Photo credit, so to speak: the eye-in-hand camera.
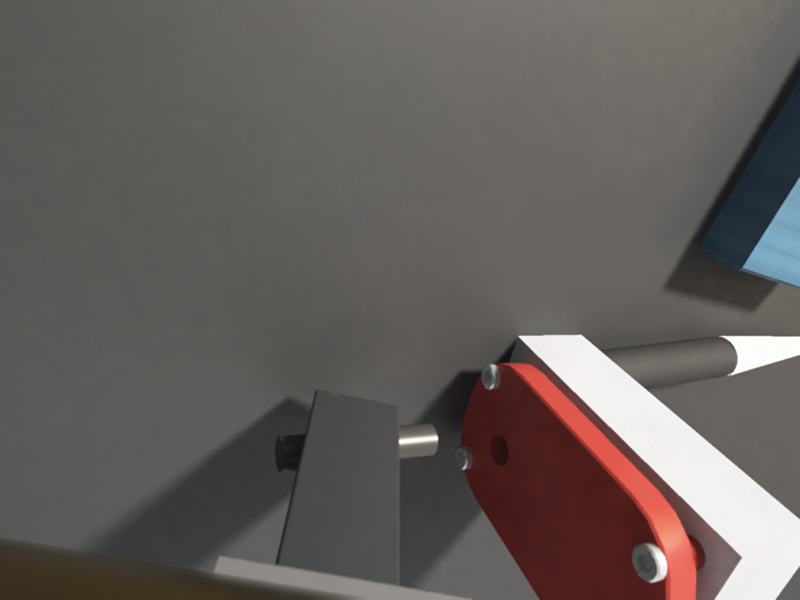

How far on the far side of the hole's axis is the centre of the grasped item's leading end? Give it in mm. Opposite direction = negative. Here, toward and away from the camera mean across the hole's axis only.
-1

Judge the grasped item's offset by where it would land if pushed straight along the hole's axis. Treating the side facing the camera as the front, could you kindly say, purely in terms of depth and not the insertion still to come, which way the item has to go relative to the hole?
Toward the back

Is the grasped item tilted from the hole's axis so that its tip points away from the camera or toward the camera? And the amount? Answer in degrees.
0 degrees
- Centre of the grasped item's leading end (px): [430, 439]
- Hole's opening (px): [499, 449]
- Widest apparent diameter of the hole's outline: 33 px
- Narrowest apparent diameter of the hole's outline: 18 px
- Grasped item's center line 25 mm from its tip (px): [301, 451]
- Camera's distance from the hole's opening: 12.4 cm
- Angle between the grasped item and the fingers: 68 degrees
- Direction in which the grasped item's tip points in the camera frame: [0.91, 0.01, 0.43]
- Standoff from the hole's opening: 16 mm
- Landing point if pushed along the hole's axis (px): [500, 432]
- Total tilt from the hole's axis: 0 degrees
